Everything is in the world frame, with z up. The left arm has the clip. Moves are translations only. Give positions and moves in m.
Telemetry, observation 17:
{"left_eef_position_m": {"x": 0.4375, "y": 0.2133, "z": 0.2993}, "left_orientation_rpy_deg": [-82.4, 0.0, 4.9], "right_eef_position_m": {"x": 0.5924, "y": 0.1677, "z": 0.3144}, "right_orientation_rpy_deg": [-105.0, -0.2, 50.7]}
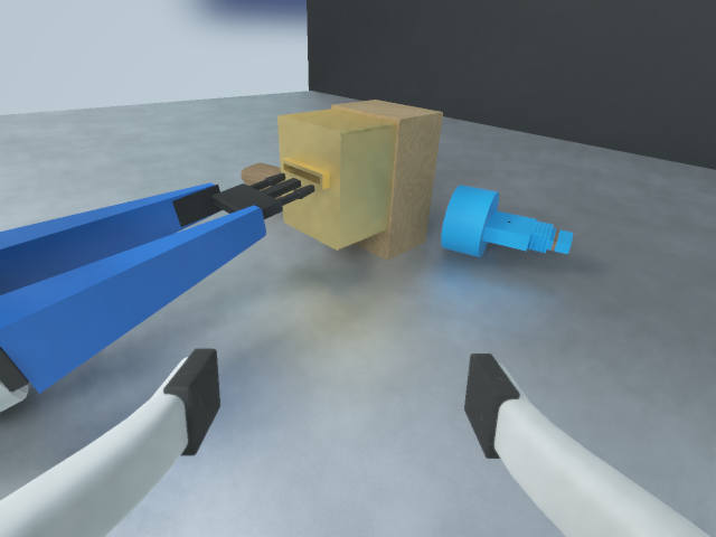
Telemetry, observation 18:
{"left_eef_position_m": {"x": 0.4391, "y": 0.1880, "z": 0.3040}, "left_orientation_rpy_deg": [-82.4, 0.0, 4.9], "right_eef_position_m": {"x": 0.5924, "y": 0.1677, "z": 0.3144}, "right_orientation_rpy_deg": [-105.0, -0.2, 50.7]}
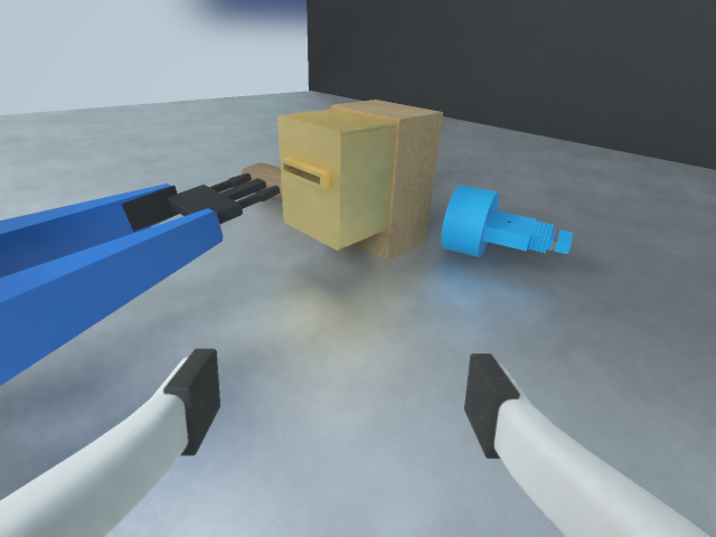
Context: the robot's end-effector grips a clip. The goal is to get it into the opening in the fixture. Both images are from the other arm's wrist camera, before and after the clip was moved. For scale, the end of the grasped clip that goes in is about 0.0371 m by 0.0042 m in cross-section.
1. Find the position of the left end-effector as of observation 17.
{"x": 0.4375, "y": 0.2133, "z": 0.2993}
